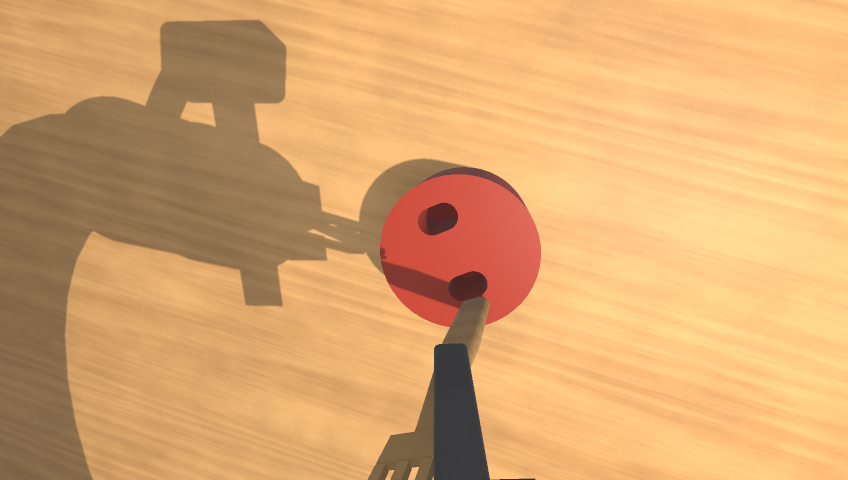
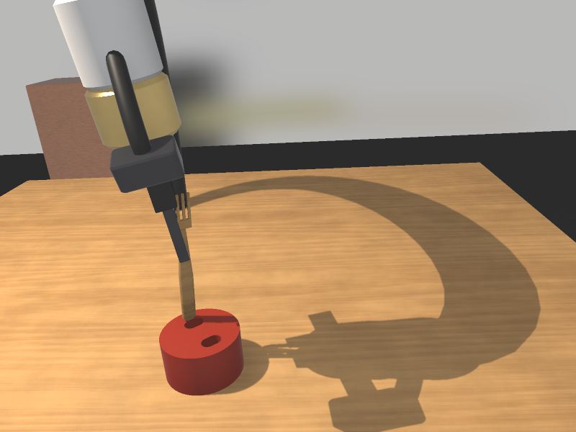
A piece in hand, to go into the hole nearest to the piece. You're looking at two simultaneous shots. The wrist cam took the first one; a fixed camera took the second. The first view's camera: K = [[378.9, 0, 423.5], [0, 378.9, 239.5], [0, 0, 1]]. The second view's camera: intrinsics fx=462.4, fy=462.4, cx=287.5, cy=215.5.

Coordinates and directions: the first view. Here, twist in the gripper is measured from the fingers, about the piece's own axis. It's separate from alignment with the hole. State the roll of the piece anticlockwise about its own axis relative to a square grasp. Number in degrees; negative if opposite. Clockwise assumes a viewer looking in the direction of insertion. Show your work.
Across its leading end, its midline runs from [467, 305] to [484, 301]
Square in the fingers, that would run from [467, 303] to [484, 304]
So it's rolled about 15° anticlockwise
=> 15
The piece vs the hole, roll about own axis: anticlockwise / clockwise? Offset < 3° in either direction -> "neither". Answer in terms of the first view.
clockwise
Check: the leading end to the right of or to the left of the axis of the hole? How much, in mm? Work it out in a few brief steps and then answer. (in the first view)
Leading end at [475, 303], hole at [467, 286]
Gap along the axis ≈ 0.6 mm
Pushed straight in, it lands at [475, 303]
Its miss has a component of 10.0 px to the right
Scale that way ≈ 1.91 px/mm
Offset = 10.0 / 1.91 = 5.2 mm
=> 5.2 mm right
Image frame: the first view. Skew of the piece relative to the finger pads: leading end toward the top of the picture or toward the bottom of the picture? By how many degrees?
7° down
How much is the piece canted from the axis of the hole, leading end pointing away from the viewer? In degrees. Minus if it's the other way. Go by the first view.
9
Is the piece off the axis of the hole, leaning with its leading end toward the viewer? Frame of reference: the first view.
no
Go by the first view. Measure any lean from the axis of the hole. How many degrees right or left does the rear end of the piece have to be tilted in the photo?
5° right.
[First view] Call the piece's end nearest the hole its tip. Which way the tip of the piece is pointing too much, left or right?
It points too much to the right.
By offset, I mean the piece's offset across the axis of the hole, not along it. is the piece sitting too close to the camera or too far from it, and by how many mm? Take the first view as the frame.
too far from the camera, 9.1 mm
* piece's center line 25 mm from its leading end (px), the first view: [470, 317]
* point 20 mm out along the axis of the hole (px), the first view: [465, 302]
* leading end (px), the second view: [189, 318]
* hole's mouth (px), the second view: [194, 323]
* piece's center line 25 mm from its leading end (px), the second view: [188, 300]
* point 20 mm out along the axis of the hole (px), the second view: [191, 307]
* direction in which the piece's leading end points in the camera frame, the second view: [-0.05, 0.85, 0.52]
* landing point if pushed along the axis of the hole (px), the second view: [189, 318]
